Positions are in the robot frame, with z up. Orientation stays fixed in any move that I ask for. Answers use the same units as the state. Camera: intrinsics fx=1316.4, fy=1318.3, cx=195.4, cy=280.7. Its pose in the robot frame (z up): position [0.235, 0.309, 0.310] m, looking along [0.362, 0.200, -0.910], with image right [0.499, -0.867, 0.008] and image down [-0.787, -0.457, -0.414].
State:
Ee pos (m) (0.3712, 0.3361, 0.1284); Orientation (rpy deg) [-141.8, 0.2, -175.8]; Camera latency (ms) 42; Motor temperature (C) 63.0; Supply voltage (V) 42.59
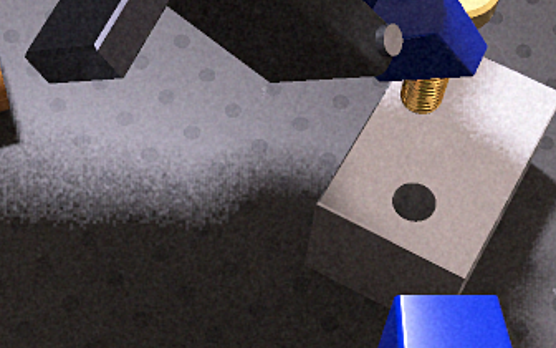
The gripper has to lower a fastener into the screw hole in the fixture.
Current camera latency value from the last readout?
42 ms

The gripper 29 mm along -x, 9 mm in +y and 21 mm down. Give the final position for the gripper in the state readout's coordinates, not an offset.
(0.3422, 0.3451, 0.1074)
